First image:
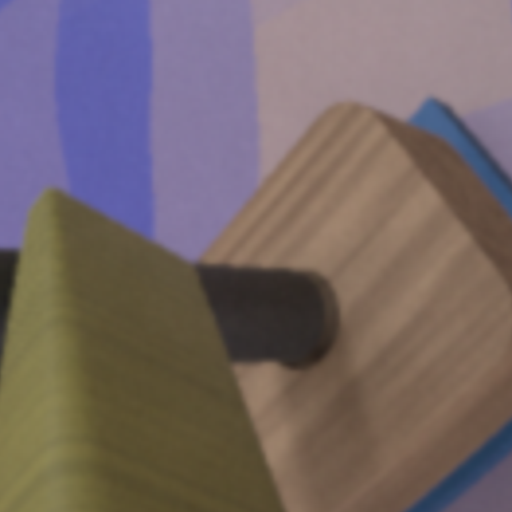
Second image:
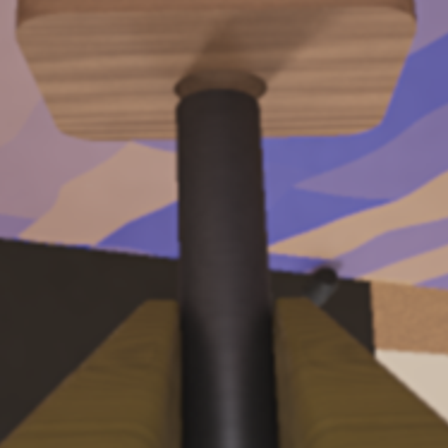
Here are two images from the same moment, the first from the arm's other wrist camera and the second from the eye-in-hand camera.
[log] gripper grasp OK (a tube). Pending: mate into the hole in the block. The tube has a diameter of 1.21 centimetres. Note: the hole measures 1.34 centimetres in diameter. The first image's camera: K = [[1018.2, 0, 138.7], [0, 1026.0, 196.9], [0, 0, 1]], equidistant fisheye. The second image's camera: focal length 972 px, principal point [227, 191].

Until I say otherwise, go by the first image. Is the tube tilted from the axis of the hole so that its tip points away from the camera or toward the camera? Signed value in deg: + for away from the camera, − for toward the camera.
3
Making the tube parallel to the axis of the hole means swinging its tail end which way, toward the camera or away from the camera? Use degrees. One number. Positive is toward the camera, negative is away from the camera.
-3
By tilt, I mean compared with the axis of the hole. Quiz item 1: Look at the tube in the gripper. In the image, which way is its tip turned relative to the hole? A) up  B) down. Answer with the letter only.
A
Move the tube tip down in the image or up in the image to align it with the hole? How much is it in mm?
0.3 mm down
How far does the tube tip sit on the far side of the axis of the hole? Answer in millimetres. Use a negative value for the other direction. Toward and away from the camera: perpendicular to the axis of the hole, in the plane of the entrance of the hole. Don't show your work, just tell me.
-0.3
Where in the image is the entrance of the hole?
[299, 319]
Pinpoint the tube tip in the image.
[287, 315]
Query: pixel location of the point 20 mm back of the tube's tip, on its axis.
[183, 314]
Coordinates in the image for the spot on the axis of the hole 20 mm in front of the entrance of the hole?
[194, 306]
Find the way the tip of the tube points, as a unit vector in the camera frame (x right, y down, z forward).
[0.71, 0.09, 0.70]
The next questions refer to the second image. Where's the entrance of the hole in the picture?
[220, 89]
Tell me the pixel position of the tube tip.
[217, 108]
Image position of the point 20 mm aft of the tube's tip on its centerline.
[223, 241]
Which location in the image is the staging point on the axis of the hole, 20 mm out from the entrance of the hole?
[223, 224]
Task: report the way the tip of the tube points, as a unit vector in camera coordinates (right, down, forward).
[-0.04, -0.92, 0.39]
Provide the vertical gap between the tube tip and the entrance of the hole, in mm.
3.0
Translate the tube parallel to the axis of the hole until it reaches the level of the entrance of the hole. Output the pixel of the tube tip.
[217, 89]
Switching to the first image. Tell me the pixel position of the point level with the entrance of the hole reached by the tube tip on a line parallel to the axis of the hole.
[301, 317]
